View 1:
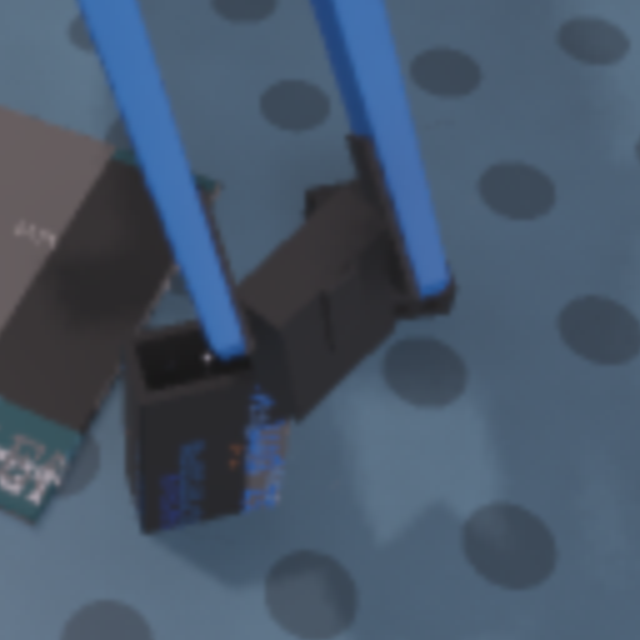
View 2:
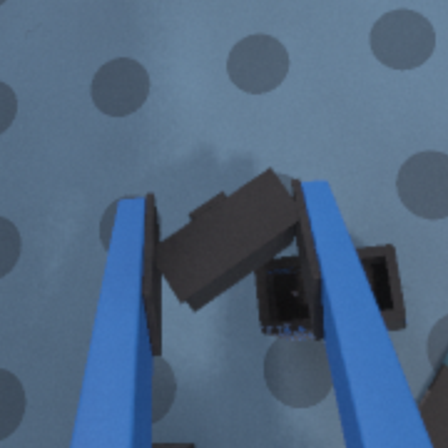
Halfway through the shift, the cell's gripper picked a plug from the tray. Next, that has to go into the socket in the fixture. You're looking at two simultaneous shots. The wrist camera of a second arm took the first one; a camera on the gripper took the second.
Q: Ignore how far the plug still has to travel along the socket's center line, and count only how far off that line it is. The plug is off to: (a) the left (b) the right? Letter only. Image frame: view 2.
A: a

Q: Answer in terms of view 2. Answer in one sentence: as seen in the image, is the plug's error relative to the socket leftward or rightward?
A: Its error is leftward.

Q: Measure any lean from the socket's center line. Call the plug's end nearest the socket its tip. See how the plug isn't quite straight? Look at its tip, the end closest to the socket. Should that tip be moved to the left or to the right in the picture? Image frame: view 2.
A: Right

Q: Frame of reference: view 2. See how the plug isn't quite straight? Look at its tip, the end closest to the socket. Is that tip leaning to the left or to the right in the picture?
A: Left

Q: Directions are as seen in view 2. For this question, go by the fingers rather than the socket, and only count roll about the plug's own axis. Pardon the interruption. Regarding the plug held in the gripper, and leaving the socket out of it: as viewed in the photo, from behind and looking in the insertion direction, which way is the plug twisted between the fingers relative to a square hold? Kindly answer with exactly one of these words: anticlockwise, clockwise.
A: anticlockwise

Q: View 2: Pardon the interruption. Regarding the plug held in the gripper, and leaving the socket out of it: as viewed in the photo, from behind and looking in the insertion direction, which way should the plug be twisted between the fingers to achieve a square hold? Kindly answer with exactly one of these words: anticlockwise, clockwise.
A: clockwise

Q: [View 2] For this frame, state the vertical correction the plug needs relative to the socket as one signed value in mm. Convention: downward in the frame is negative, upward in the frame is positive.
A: -5.5 mm

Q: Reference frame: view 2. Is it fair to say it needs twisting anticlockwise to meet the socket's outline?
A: No

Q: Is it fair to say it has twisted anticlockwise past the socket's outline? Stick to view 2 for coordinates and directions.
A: Yes
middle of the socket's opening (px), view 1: (207, 352)
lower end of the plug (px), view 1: (326, 361)
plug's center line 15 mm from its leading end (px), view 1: (318, 309)
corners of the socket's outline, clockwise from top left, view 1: (132, 343), (265, 314), (284, 362), (147, 392)
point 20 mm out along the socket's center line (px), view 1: (211, 277)
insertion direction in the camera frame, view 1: [0.07, 0.66, 0.75]
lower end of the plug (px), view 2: (230, 258)
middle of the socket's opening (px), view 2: (327, 289)
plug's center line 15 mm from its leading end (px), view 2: (228, 246)
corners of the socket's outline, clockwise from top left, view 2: (264, 269), (385, 255), (394, 309), (270, 322)
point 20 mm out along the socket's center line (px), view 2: (317, 279)
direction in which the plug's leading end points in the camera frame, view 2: [0.04, 0.37, 0.93]
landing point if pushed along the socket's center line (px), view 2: (232, 259)
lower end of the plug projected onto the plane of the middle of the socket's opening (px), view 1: (324, 368)

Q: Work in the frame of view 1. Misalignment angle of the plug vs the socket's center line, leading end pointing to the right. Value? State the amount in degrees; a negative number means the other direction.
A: 9

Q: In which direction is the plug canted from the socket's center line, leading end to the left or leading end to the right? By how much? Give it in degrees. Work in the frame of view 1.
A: right, 9 deg

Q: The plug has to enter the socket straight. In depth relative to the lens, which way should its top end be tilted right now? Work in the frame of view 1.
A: Away from the lens
